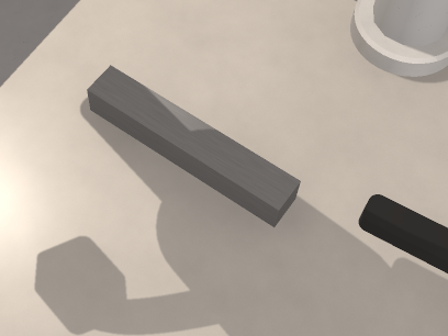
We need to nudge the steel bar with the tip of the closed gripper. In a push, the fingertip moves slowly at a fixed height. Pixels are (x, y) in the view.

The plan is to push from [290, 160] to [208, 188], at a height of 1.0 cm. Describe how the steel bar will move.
It slides, and turns clockwise by about 25° (seen from above).

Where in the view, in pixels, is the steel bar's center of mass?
[189, 143]

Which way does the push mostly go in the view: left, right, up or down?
left
